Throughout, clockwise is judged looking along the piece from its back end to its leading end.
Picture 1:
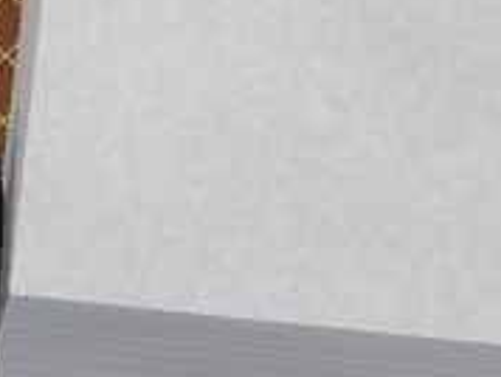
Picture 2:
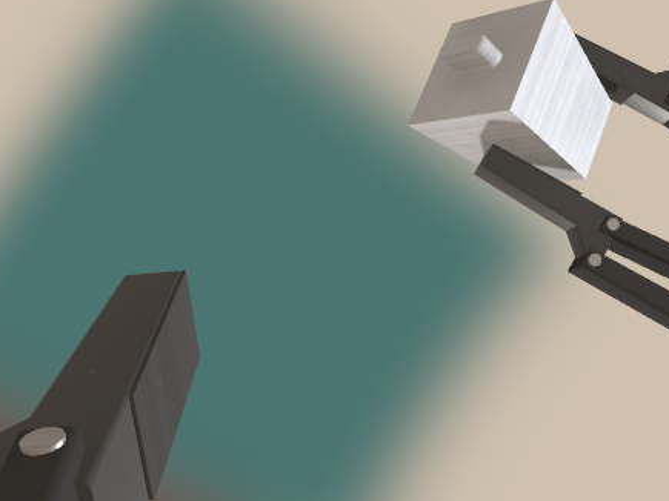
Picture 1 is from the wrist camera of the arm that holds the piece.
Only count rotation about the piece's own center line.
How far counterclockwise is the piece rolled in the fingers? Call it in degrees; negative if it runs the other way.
-10.6

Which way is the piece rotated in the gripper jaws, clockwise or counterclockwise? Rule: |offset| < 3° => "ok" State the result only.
clockwise
